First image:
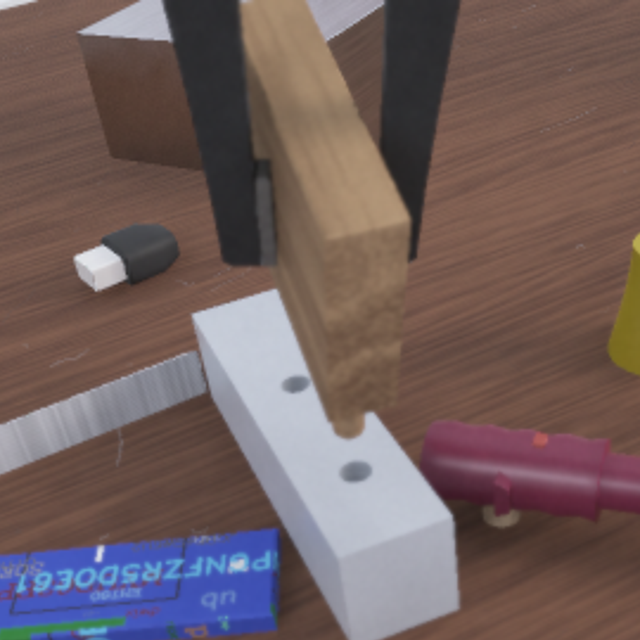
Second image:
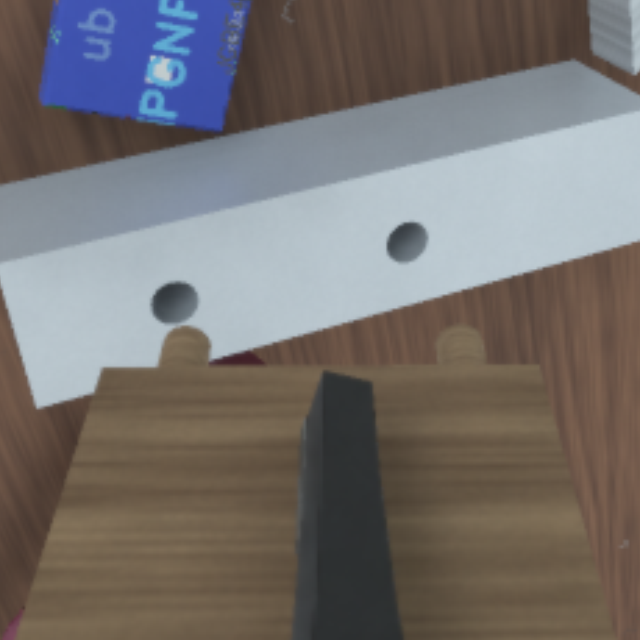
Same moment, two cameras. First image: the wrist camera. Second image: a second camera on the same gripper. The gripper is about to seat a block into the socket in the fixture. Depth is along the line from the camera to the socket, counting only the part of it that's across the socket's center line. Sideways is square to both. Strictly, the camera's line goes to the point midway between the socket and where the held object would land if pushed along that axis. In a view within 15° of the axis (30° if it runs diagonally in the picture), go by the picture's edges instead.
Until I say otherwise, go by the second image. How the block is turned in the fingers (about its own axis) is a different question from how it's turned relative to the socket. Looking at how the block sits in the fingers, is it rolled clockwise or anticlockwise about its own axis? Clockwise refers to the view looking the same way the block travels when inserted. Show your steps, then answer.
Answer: Across its leading end, its midline runs from (164, 343) to (481, 341)
Square in the fingers, that would run from (167, 304) to (472, 378)
So it's rolled about 16° anticlockwise
Answer: anticlockwise

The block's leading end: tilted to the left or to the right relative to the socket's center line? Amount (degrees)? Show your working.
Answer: Leading end at (323, 342)
10 mm back along its center line: (322, 391)
If it were straight, that would be at (354, 386)
The difference has a component of 28.4 px to the left
At about 9.02 px/mm, that's 28.4 / 9.02 = 3.1 mm
Its back end leans asin(3.1 / 10) = 18° that way, so its leading end points to the right
Answer: right, 18°

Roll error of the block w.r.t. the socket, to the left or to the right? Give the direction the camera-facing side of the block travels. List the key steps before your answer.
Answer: Across its leading end, its midline runs from (164, 343) to (481, 341)
Matched to the socket, that would run from (166, 354) to (481, 330)
So it's rolled about 5° to the right
Answer: right

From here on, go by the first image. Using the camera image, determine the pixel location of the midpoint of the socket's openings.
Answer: (323, 425)

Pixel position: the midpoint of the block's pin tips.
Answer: (320, 356)

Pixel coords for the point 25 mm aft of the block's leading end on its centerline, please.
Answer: (317, 254)

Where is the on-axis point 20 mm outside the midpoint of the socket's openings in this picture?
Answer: (308, 333)

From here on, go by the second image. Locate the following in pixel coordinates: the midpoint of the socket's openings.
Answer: (294, 271)

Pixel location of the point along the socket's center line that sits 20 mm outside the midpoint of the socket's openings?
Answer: (350, 348)

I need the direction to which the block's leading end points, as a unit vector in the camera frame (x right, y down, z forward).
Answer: [-0.03, -0.52, 0.85]

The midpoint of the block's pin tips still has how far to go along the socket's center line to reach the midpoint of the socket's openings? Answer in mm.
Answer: 16.0 mm

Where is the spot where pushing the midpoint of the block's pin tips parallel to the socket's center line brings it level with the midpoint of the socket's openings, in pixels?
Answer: (281, 281)

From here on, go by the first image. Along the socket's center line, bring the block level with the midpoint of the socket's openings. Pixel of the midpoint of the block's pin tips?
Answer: (332, 429)

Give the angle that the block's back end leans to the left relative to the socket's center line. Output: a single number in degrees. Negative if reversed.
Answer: -5
